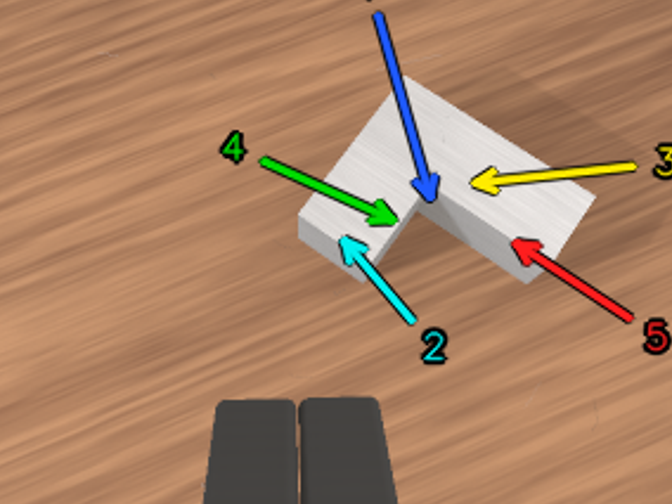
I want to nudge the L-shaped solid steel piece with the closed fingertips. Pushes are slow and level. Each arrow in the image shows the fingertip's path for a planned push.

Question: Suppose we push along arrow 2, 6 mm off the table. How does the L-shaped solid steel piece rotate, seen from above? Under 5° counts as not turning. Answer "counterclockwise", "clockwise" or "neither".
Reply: clockwise
